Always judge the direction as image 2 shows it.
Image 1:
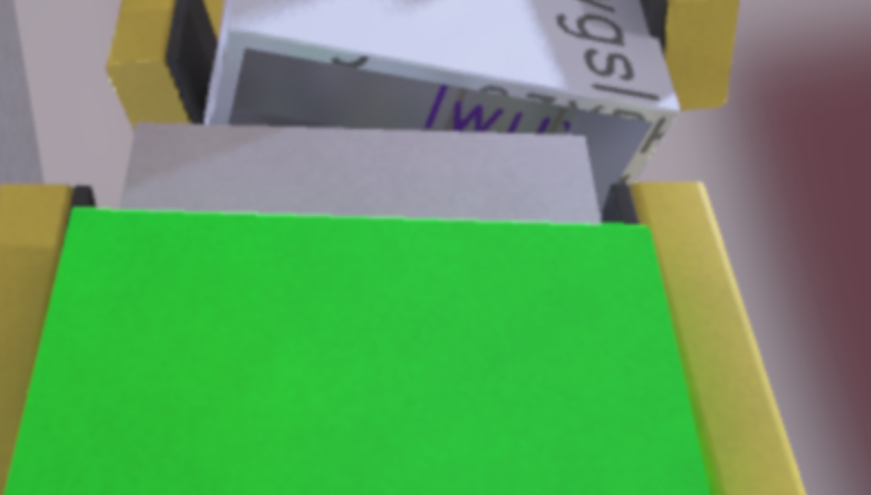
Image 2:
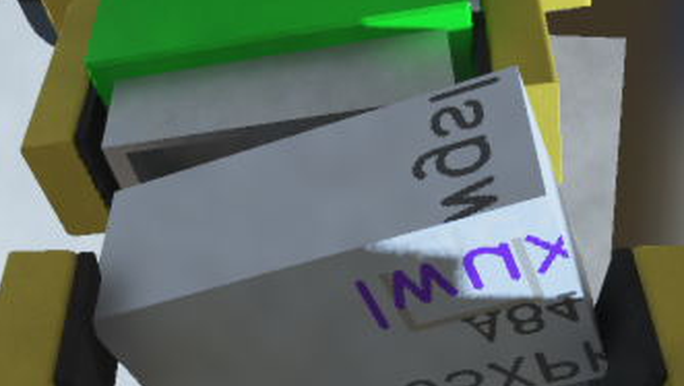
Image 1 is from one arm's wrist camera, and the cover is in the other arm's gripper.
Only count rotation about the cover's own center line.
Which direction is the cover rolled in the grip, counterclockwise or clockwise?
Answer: Counterclockwise
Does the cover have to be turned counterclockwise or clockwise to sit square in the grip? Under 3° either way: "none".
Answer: Clockwise
